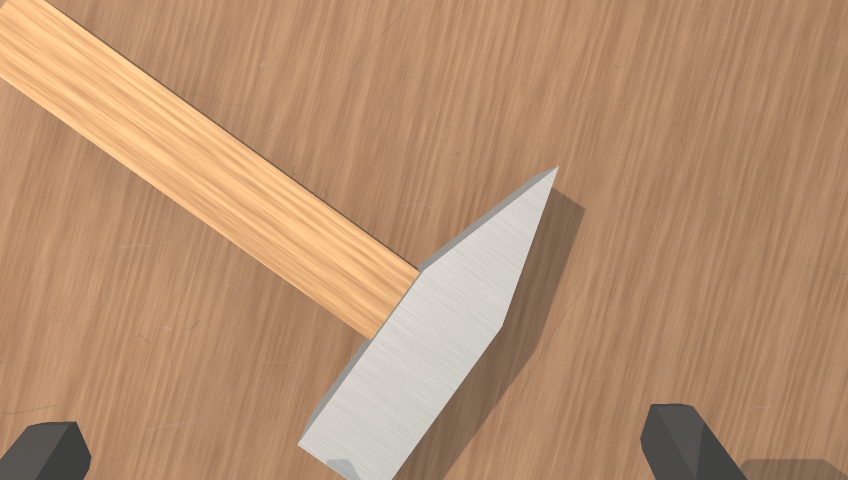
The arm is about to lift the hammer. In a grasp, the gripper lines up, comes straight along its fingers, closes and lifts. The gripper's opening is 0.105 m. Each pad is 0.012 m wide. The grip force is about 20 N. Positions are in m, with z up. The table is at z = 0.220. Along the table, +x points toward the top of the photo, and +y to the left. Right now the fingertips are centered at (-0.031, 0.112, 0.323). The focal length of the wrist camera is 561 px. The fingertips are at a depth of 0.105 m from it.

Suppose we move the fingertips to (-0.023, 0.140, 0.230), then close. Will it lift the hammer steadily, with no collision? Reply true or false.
false
